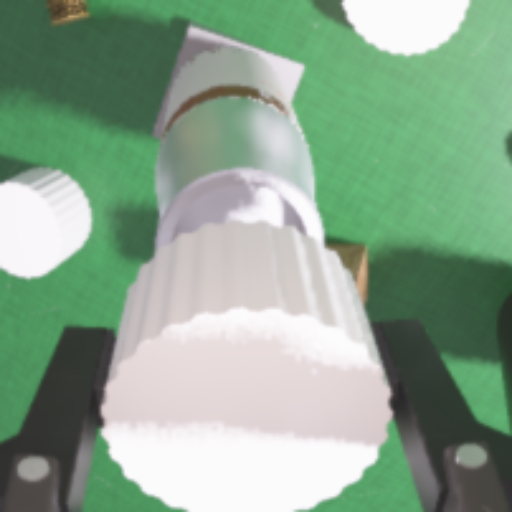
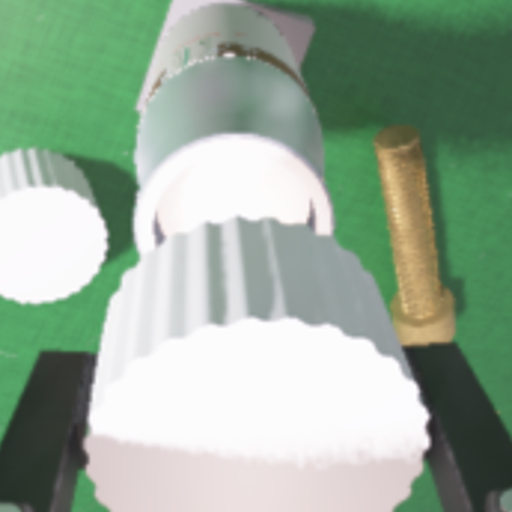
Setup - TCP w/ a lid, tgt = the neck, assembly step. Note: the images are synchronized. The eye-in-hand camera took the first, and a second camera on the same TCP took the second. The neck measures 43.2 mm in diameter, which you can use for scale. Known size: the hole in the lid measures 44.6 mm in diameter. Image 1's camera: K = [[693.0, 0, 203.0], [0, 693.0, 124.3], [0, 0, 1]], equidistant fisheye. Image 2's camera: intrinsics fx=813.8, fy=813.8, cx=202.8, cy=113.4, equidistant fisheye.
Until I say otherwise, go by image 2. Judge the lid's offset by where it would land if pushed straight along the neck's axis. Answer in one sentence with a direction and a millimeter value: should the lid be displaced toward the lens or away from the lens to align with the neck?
It should be displaced 3 mm toward the lens.
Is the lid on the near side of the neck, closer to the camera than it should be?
No
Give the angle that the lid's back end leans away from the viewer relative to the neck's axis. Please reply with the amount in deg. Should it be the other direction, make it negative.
0
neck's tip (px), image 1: [240, 248]
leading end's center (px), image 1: [243, 325]
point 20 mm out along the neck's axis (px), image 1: [243, 288]
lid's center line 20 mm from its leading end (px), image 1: [245, 387]
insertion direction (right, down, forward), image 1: [0.01, -0.31, 0.95]
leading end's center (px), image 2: [246, 341]
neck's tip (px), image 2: [234, 230]
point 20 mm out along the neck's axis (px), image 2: [237, 275]
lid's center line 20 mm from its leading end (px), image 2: [253, 413]
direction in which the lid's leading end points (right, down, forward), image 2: [-0.01, -0.31, 0.95]
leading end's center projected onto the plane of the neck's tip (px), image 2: [239, 241]
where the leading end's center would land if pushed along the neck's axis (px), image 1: [236, 239]
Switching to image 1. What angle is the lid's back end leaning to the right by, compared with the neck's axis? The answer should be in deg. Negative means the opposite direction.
-1
